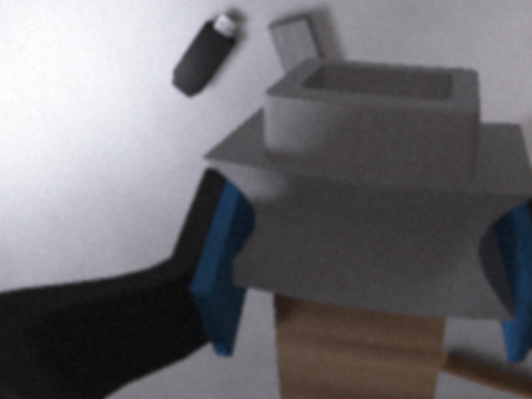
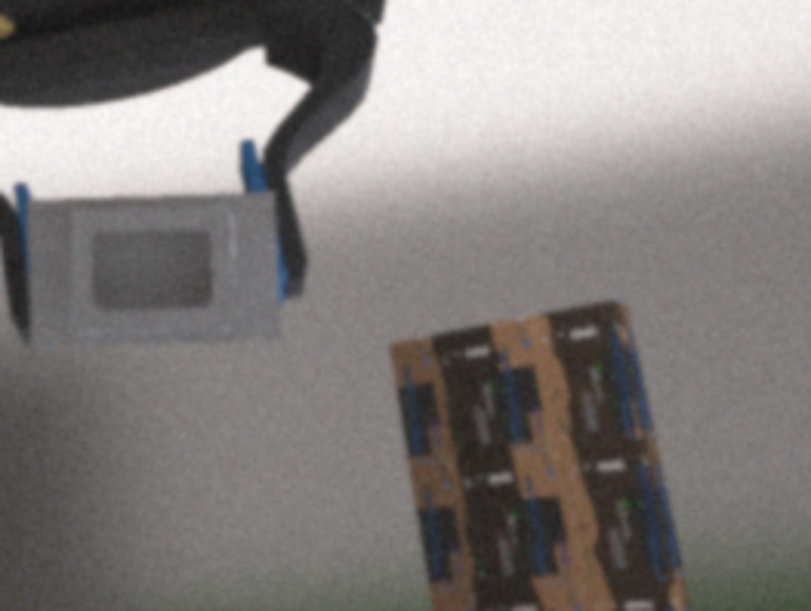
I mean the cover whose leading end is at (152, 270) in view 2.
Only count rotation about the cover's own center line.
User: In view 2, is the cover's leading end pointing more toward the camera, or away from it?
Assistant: toward

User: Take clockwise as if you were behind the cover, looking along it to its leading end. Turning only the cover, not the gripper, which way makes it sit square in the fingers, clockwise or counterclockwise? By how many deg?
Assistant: clockwise, 9°
